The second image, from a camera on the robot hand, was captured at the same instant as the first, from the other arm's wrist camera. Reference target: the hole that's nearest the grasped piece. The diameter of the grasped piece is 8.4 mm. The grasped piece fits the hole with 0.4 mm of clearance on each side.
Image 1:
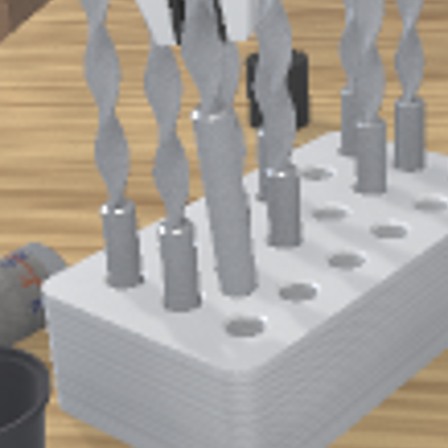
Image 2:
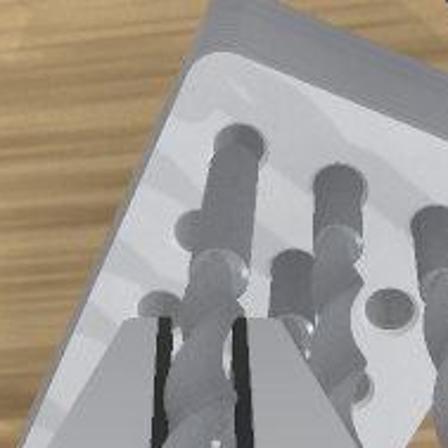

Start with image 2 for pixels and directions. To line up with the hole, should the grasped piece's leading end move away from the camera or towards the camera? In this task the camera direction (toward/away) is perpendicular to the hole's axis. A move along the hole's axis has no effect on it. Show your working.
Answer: Image 2: leading end at [234, 166], hole at [238, 149]
Image 1: leading end at [239, 289], hole at [245, 324]
Let g be the gap along the axis, d the offset away from image 2's camera, and s the offset to the right in image 2
s ≈ -0.2 mm
In image 2 it looks 2.8 mm out along the axis: 0.45 g + 0.89 d = 2.8
In image 1 it looks 7.7 mm out along the axis: 0.86 g + 0.45 d + 0.24 s = 7.7
Solving: g = 10.0 mm, d = -1.9 mm
Answer: away
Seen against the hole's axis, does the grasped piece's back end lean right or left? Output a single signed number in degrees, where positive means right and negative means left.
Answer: 0
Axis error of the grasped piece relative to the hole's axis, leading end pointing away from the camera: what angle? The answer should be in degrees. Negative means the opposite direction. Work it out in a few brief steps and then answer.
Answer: If it were straight, the grasped piece would be seen about 28° from end-on
It's seen about 20° from end-on
Its back end leans 28 - 20 = 8° towards the camera, so its leading end points away from the camera
Answer: +8
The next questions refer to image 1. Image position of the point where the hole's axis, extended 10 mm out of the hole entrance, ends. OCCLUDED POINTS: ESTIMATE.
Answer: [242, 285]
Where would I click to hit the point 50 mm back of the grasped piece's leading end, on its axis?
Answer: [207, 85]
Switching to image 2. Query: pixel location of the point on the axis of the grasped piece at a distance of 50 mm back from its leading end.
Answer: [215, 294]
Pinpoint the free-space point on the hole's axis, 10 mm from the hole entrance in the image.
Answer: [234, 176]
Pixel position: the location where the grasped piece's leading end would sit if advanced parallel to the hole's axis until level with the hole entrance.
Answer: [238, 139]
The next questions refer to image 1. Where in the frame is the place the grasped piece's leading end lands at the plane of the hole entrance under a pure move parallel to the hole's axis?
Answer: [242, 328]
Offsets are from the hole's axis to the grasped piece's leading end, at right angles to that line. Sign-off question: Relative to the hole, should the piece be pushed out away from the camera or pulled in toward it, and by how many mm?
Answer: Out away from the camera, 1.8 mm
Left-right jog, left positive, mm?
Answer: -0.7 mm
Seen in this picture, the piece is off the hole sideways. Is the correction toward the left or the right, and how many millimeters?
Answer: Toward the right, 0.7 mm
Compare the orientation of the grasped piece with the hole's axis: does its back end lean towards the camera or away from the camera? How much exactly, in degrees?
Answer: towards, 7°
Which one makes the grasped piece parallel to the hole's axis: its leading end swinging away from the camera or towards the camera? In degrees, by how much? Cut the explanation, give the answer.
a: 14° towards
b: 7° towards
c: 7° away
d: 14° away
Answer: b
